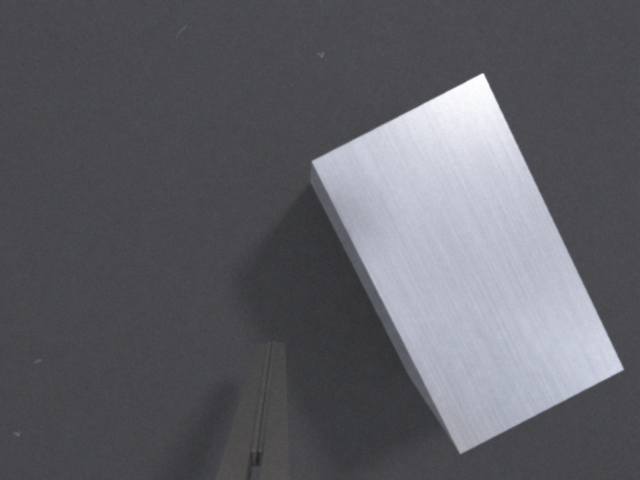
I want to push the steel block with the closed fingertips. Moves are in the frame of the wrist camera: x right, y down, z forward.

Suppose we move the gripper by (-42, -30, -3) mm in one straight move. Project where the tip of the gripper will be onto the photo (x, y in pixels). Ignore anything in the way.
(127, 247)

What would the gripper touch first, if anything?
Nothing

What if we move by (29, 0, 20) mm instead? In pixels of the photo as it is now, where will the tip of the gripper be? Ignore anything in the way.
(360, 333)

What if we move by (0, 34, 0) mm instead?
(271, 461)

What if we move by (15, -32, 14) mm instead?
(322, 242)

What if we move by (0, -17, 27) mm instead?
(280, 281)
